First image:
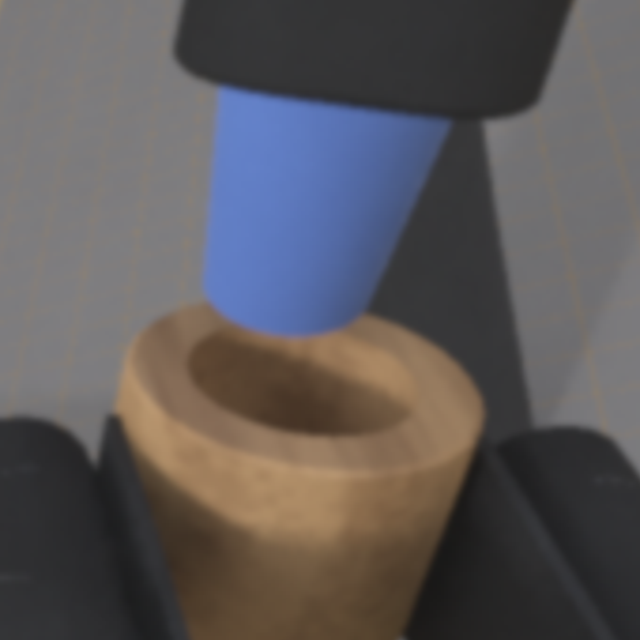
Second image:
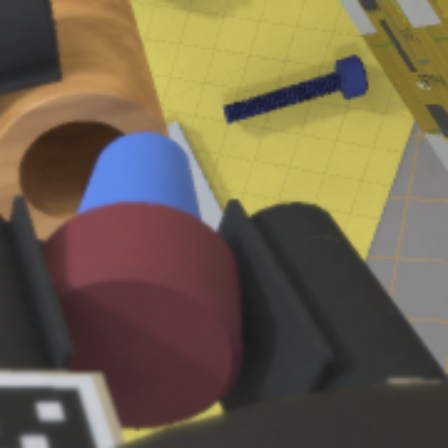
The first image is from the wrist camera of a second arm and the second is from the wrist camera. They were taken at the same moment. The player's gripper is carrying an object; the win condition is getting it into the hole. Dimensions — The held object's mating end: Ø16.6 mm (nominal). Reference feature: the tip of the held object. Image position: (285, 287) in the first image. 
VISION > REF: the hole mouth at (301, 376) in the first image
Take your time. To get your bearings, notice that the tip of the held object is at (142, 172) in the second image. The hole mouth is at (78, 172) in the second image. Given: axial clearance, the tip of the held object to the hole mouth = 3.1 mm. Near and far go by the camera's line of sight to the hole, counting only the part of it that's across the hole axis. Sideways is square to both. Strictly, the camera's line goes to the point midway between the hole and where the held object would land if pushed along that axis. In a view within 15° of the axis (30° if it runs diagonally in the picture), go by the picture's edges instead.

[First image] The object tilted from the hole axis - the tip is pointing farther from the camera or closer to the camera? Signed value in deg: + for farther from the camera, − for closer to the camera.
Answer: 9
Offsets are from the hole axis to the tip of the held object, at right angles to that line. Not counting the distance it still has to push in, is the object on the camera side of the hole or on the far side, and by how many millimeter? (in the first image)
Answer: On the far side, 7.9 mm.
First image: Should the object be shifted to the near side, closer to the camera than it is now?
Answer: Yes
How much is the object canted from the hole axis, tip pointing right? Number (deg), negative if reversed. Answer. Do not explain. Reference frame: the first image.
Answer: 0
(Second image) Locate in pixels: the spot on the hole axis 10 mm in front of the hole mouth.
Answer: (83, 209)
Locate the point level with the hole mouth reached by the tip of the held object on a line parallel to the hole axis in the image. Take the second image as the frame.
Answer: (139, 161)
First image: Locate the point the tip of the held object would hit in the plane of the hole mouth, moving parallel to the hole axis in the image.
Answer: (275, 322)
